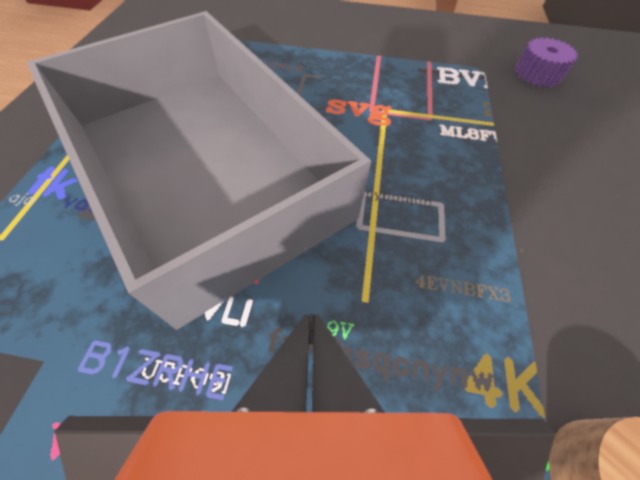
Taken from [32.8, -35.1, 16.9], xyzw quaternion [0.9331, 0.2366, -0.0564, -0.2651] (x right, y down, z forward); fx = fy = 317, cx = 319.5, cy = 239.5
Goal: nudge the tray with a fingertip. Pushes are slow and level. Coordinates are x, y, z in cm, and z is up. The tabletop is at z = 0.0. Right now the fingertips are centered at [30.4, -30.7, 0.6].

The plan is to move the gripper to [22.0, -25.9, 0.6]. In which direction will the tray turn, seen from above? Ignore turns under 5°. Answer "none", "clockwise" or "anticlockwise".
none

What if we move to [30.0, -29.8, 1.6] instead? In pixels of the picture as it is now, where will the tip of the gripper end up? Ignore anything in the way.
[313, 295]
